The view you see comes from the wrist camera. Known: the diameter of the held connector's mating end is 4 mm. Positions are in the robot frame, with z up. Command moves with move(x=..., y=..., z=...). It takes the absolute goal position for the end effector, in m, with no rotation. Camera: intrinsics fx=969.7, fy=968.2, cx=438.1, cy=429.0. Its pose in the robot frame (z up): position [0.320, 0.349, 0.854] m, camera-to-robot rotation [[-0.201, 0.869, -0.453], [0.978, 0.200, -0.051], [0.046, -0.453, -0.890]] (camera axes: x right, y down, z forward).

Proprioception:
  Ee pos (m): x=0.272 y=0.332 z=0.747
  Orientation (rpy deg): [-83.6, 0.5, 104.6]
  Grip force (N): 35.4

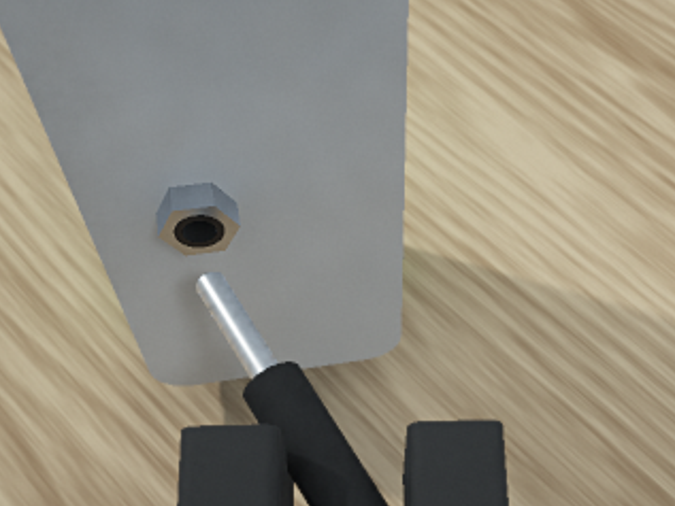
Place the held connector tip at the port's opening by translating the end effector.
move(x=0.267, y=0.330, z=0.750)
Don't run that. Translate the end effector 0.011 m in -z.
move(x=0.272, y=0.332, z=0.736)
